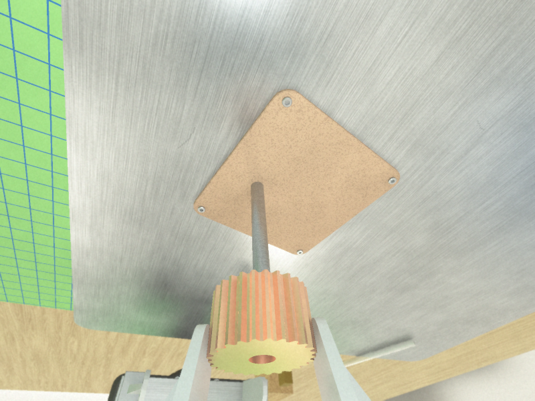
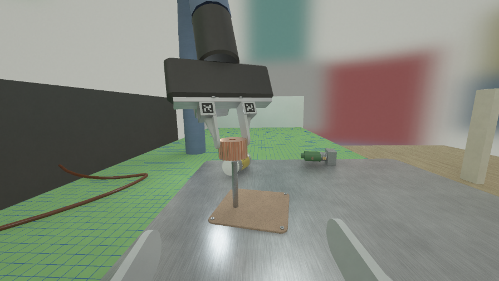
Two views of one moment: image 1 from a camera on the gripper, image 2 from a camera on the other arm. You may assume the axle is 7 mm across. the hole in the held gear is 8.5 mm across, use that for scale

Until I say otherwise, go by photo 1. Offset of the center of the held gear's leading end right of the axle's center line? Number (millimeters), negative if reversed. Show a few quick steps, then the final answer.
Leading end at (260, 295), axle at (262, 282)
Gap along the axis ≈ 5.4 mm
Pushed straight on, it lands at (259, 281)
Its miss has a component of 2.3 px left
Scale that way ≈ 2.61 px/mm
Offset = 2.3 / 2.61 = 0.9 mm
Answer: -0.9
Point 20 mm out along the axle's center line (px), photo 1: (264, 337)
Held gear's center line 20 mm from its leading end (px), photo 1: (262, 355)
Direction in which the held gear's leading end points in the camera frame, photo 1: [-0.05, -0.68, 0.73]
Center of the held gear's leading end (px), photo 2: (233, 157)
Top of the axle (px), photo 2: (234, 161)
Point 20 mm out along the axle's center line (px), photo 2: (233, 145)
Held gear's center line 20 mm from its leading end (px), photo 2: (232, 140)
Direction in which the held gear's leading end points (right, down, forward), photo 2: [0.03, 0.98, 0.18]
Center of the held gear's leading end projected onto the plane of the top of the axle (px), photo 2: (233, 161)
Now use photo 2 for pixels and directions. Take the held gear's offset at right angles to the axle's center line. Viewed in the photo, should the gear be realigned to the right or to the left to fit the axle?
Right
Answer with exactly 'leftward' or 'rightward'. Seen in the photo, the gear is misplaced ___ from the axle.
leftward
